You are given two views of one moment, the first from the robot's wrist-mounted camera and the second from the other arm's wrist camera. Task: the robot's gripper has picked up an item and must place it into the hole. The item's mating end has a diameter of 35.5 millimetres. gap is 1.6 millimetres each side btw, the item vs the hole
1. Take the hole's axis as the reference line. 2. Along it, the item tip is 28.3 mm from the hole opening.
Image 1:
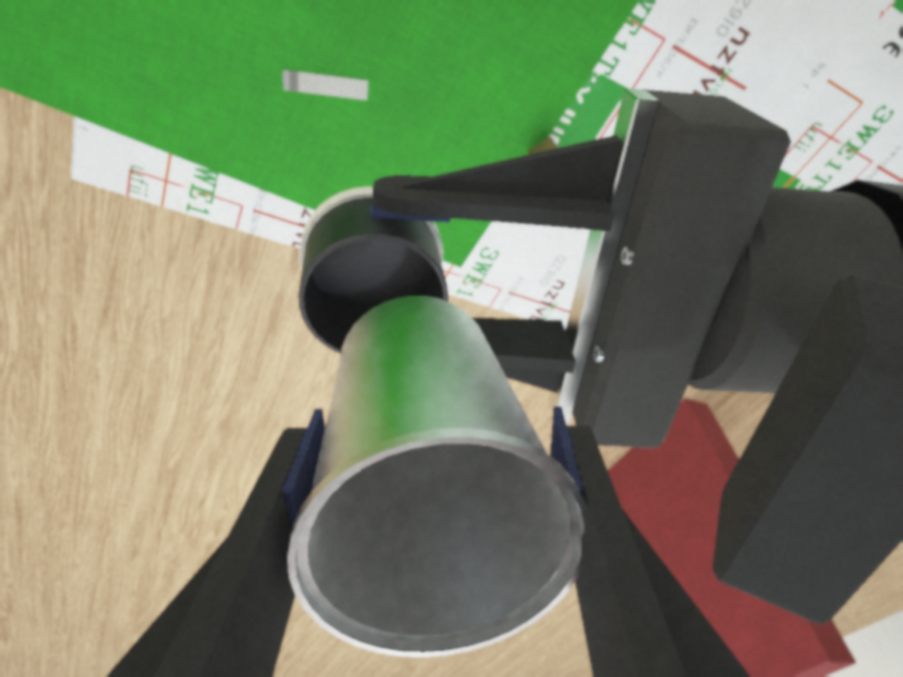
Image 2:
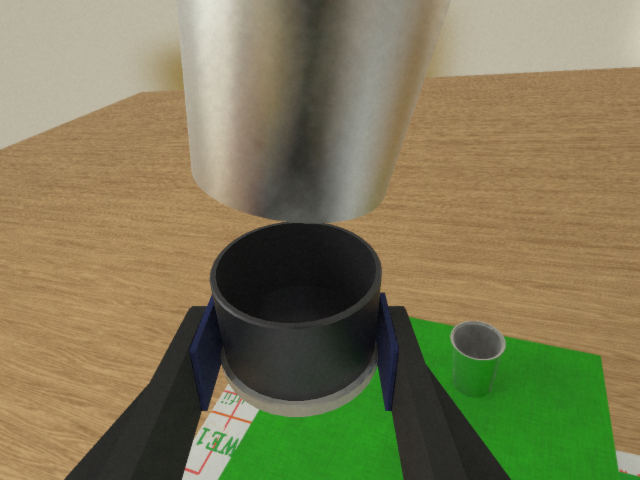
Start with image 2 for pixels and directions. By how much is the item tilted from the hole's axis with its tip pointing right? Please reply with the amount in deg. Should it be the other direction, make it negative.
-9
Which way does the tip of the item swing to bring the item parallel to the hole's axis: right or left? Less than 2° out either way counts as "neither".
right
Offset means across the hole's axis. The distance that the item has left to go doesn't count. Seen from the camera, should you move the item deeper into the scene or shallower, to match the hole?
Deeper
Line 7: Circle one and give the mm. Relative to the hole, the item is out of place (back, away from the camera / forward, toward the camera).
Forward, toward the camera, 8.8 mm
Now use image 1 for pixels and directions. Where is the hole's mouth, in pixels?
[375, 302]
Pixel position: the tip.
[415, 364]
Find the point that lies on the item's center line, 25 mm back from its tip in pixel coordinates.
[424, 425]
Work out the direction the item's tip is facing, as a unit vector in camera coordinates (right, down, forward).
[-0.13, -0.46, 0.88]
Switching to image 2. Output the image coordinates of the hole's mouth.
[296, 264]
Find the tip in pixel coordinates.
[291, 173]
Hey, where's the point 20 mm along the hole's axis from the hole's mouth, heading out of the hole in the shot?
[292, 191]
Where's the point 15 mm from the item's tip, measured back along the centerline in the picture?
[301, 90]
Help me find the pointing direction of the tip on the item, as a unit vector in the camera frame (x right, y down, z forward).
[-0.15, 0.83, 0.54]
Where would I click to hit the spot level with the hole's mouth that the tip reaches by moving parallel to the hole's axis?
[298, 288]
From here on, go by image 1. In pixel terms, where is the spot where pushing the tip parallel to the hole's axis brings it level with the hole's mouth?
[406, 300]
